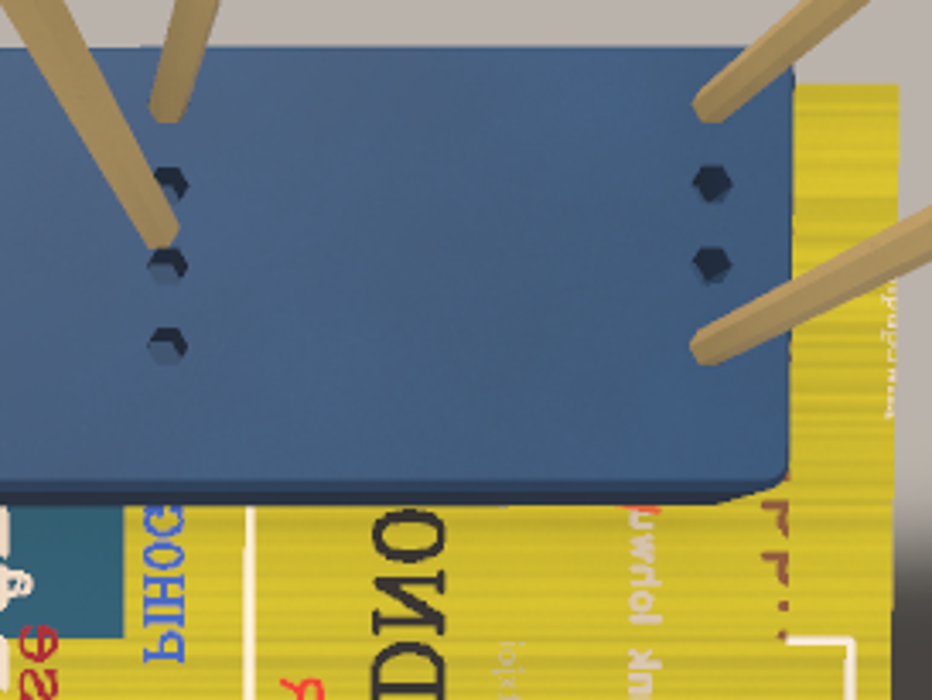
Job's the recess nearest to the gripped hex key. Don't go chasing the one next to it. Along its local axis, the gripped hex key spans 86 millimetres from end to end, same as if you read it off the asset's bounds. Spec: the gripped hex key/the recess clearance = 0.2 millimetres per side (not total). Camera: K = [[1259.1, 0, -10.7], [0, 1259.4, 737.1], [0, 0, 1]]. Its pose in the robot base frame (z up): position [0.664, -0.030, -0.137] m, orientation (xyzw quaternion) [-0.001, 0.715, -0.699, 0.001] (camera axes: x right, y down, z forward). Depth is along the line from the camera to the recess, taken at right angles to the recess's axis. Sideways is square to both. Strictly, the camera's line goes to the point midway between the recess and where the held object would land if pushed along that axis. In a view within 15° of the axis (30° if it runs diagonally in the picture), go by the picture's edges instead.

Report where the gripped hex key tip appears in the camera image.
(159, 230)
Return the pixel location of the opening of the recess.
(167, 266)
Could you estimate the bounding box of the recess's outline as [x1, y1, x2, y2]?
[147, 247, 187, 285]
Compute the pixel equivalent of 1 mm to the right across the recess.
8.5
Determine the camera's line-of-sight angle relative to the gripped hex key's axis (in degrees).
24
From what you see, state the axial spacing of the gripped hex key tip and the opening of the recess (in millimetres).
10.2
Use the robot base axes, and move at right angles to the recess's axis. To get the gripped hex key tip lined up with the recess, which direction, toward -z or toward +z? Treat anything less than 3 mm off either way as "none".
none
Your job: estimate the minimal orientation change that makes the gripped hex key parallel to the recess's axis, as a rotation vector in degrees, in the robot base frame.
[0, 0, 19]
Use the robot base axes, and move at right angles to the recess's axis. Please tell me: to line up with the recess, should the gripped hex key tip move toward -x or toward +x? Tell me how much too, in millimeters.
2.3 mm -x
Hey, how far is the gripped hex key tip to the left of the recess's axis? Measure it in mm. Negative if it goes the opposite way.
+2.3
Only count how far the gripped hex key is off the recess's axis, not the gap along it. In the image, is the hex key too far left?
Yes
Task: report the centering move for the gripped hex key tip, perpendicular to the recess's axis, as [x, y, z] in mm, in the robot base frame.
[-2.3, 0.0, -0.4]
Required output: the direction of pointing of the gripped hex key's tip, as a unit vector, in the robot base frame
[-0.33, -0.95, 0.00]
